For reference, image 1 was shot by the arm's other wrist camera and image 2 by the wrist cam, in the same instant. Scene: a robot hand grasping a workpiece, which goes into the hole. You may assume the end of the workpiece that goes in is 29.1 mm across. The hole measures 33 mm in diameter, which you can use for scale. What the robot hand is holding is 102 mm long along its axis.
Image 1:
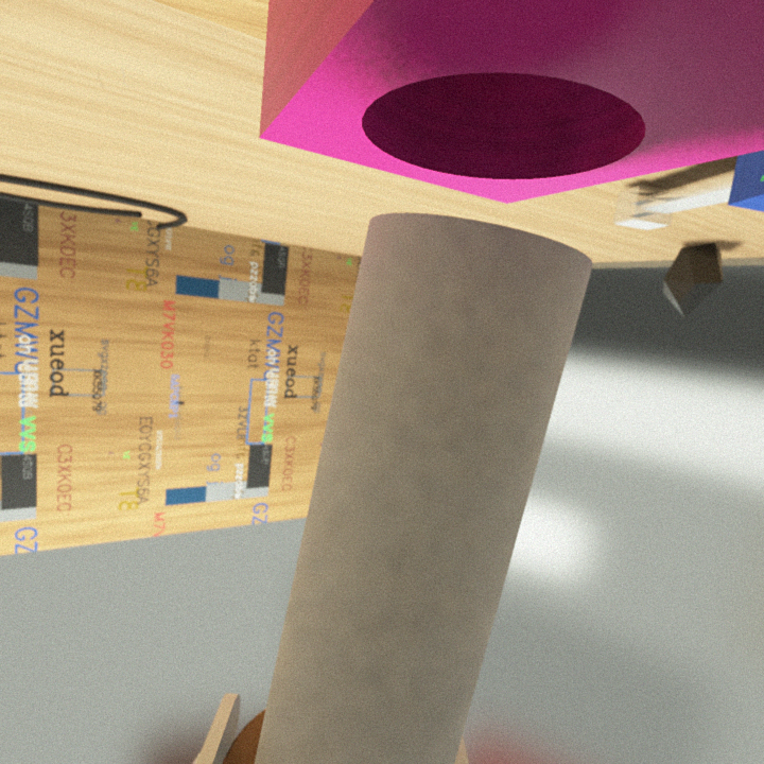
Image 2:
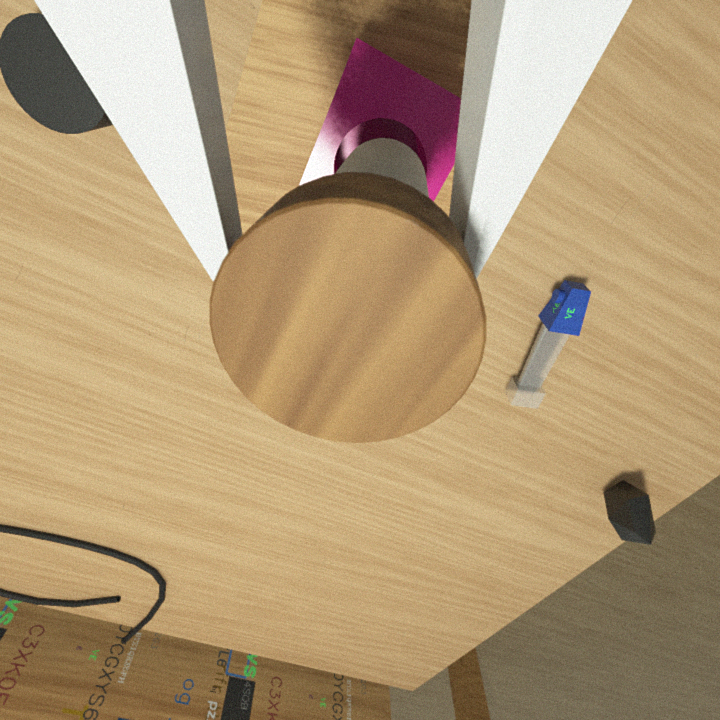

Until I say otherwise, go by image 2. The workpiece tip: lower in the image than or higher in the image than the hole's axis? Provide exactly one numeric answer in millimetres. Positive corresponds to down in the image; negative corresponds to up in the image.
2
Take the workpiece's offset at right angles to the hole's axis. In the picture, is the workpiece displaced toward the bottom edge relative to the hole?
Yes
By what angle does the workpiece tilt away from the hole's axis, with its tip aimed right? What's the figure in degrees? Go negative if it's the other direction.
6
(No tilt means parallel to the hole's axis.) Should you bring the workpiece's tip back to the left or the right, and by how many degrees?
The left, 6°
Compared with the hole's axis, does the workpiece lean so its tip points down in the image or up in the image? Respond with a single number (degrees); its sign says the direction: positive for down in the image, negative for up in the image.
1
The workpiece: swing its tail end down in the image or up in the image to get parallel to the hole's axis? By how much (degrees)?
down, 1°
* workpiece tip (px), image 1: (476, 246)
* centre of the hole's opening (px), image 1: (494, 140)
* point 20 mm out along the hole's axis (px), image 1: (471, 303)
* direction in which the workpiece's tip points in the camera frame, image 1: [0.22, -0.97, -0.13]
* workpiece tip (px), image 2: (382, 186)
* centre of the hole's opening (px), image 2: (380, 171)
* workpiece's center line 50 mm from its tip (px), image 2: (371, 231)
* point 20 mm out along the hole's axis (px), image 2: (383, 183)
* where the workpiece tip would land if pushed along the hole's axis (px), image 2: (380, 178)
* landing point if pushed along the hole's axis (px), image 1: (490, 147)
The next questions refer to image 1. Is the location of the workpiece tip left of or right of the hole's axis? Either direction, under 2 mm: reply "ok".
ok
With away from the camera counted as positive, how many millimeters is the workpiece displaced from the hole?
2 mm
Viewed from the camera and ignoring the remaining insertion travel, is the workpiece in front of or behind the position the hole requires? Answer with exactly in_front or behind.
behind
